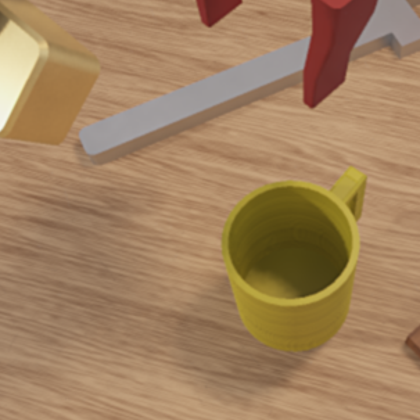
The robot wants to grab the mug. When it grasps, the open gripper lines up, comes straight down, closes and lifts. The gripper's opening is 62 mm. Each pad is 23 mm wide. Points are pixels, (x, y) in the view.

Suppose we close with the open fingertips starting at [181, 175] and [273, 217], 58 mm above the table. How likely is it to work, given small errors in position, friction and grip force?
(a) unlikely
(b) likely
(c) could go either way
a
